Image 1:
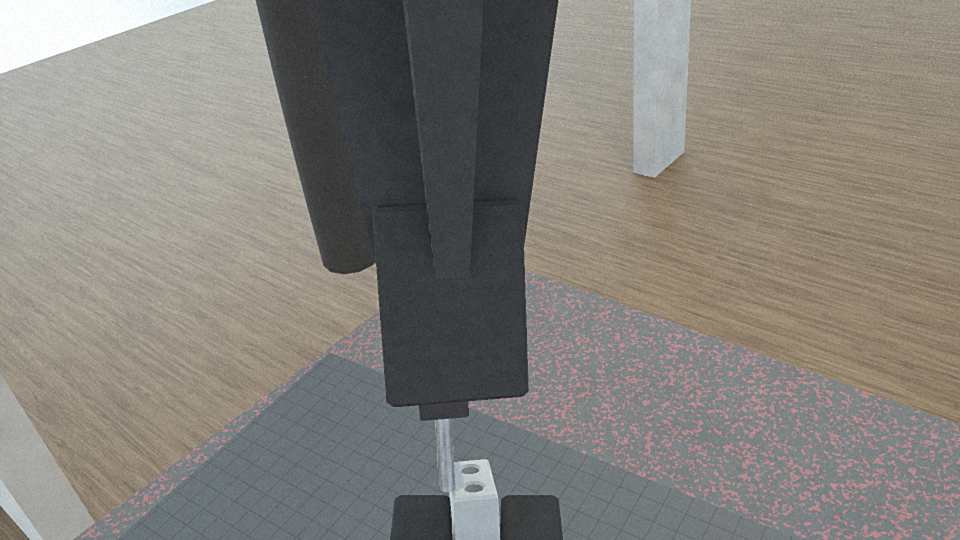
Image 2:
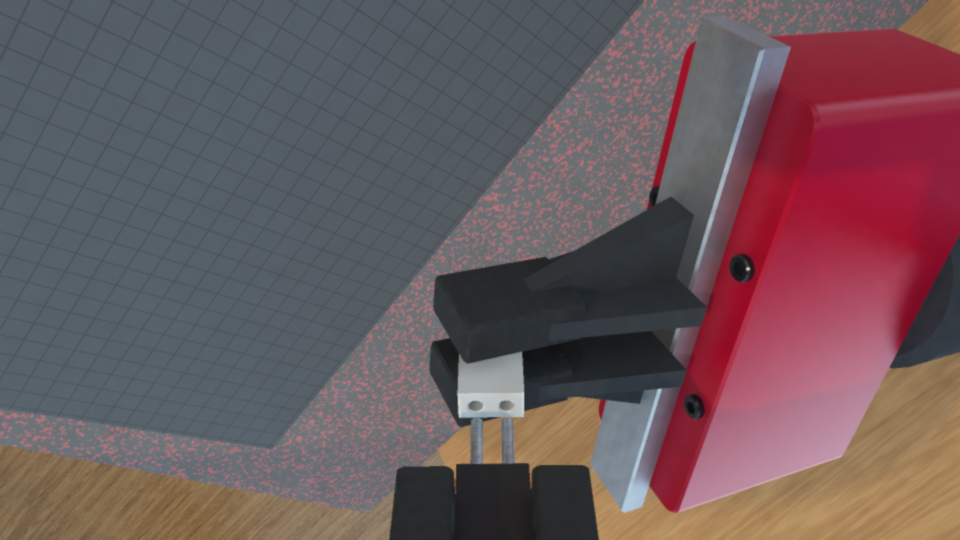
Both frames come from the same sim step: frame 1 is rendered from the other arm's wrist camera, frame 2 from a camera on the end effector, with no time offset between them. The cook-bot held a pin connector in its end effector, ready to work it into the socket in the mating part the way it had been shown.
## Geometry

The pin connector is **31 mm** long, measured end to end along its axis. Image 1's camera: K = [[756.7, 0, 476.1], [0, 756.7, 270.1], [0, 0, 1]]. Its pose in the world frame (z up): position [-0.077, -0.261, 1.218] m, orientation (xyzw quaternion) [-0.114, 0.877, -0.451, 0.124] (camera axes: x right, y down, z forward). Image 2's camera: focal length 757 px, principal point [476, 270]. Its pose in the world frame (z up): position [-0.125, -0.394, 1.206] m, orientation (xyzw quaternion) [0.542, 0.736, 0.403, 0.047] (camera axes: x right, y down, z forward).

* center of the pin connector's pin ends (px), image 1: [446, 479]
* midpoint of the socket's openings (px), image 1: [471, 477]
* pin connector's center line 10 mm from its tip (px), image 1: [442, 408]
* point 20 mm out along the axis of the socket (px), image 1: [464, 334]
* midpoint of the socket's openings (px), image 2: [491, 407]
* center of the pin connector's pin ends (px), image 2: [492, 421]
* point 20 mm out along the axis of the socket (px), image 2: [492, 511]
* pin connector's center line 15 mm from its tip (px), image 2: [493, 497]
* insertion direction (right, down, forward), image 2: [0.01, -0.61, 0.79]
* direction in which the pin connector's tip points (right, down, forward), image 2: [0.01, -0.61, 0.79]
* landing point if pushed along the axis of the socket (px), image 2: [492, 420]
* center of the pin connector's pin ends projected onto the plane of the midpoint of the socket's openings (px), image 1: [446, 480]
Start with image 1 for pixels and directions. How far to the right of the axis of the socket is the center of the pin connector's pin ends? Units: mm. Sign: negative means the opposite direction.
-3
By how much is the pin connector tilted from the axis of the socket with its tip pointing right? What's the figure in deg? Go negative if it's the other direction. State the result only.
0
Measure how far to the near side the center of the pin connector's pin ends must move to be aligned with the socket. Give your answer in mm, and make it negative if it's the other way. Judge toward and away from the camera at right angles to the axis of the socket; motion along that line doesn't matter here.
0
